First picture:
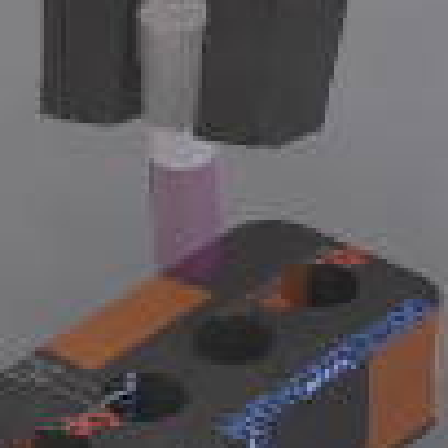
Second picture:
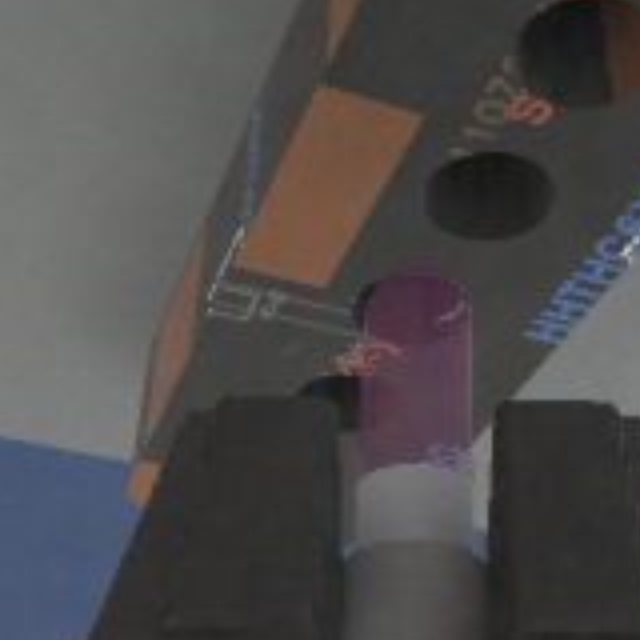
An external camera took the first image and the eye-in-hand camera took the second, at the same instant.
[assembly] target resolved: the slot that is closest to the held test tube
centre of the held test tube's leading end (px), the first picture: (186, 279)
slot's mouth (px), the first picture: (231, 339)
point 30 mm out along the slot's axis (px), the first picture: (233, 143)
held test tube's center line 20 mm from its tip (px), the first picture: (182, 149)
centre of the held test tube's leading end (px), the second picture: (418, 278)
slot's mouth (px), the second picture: (489, 198)
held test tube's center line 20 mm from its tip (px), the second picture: (415, 495)
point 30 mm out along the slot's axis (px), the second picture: (505, 506)
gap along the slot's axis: 8.5 mm
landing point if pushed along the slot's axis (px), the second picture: (418, 201)
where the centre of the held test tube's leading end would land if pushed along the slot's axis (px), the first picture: (186, 333)
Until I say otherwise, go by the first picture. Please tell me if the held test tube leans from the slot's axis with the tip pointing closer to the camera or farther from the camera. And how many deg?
1° farther
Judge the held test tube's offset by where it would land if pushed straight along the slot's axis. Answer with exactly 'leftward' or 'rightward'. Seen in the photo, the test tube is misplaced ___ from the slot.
leftward
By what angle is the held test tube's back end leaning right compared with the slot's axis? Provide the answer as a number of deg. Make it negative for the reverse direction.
-1
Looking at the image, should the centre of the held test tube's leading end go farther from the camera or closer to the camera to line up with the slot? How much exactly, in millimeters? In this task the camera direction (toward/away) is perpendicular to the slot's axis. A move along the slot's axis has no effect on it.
1.5 mm closer
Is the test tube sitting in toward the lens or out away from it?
out
